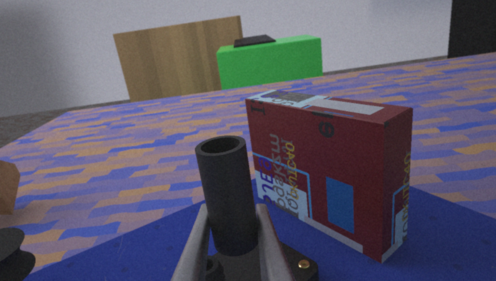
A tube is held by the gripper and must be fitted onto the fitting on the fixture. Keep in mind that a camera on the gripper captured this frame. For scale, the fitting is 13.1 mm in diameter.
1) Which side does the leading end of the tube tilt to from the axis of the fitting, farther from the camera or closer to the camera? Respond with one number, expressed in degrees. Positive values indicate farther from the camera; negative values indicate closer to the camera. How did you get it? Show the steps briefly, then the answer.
Leading end at [236, 240]
30 mm back along its center line: [224, 171]
If it were straight, that would be at [224, 171]
The difference has a component of 0.1 px farther from the camera
At about 1.28 px/mm, that's 0.1 / 1.28 = 0.1 mm
Its upper end leans asin(0.1 / 30) = 0° that way
Answer: 0
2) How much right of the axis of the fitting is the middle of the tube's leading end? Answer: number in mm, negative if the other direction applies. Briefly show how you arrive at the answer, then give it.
Leading end at [236, 240], fitting at [205, 264]
Gap along the axis ≈ 7.6 mm
Pushed straight on, it lands at [239, 256]
Its miss has a component of 35.3 px right
Scale that way ≈ 2.6 px/mm
Offset = 35.3 / 2.6 = 13.6 mm
Answer: +13.6
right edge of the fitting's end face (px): [218, 261]
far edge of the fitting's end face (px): [204, 255]
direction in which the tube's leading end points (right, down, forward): [0.14, 0.93, 0.33]
